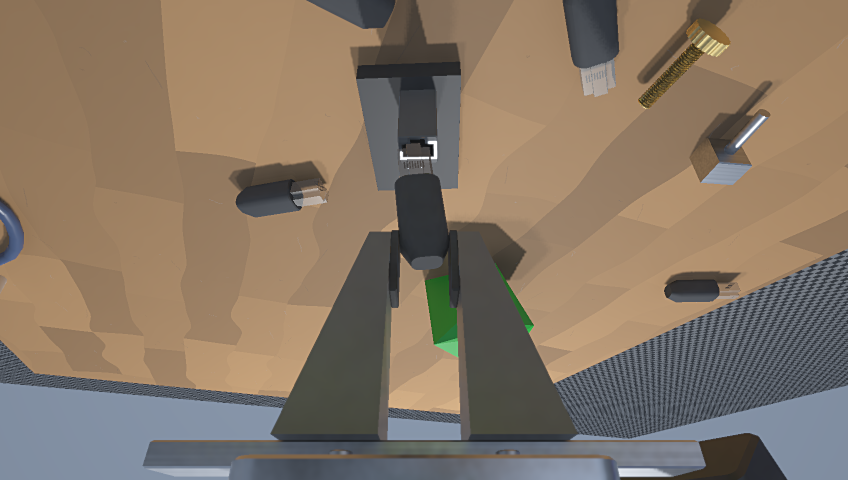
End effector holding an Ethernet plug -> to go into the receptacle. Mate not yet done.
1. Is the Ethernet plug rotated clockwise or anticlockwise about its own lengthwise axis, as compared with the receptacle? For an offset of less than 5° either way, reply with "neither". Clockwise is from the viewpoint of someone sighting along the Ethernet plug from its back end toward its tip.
neither
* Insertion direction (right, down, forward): [0.00, -0.83, 0.55]
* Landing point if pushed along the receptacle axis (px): (413, 150)
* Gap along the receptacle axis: 2 mm
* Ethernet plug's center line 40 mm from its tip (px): (424, 246)
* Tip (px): (413, 153)
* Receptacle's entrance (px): (418, 150)
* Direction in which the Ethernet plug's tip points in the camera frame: [-0.11, -0.84, 0.54]
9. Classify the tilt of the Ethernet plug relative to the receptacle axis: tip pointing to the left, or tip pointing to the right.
Left
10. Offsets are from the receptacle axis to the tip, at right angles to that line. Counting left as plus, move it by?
-2 mm
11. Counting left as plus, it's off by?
2 mm
